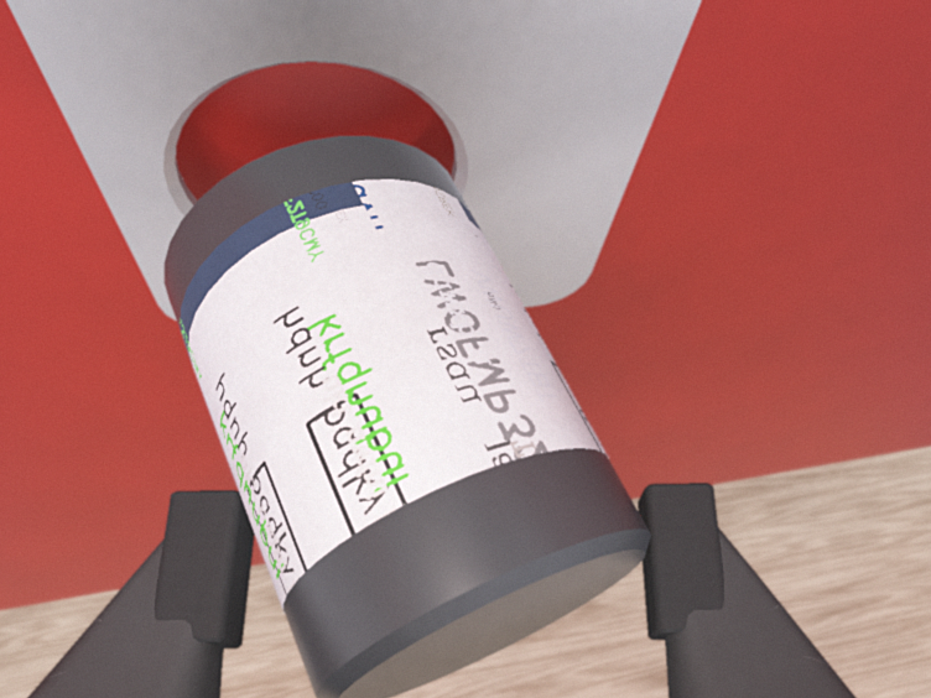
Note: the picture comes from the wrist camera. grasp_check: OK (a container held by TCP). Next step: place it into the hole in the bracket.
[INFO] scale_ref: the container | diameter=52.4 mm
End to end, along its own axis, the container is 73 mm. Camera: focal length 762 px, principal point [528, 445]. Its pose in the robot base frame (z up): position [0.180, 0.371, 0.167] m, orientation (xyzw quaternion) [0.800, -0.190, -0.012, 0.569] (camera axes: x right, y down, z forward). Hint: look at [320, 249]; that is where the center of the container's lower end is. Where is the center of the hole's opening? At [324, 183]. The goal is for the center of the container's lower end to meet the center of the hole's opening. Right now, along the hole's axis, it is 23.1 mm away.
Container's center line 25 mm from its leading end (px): [373, 363]
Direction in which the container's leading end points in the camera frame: [-0.44, -0.84, 0.32]
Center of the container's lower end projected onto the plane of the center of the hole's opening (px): [307, 147]

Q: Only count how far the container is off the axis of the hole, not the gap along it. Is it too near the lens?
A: Yes

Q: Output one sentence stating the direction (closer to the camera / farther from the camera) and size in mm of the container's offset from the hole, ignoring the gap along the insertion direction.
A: The container is 10 mm closer to the camera.

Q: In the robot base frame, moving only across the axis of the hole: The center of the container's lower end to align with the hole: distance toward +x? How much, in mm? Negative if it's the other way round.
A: -3

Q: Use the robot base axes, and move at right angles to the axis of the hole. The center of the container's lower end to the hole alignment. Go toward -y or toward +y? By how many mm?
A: 10 mm -y

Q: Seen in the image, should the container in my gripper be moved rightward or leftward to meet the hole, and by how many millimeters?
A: Rightward, 2 mm

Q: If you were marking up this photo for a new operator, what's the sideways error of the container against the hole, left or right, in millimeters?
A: Left, 2 mm

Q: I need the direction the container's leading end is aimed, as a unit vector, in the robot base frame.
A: [-0.24, 0.08, -0.97]

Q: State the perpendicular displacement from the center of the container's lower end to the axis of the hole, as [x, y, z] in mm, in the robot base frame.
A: [-2.7, -9.7, 0.0]
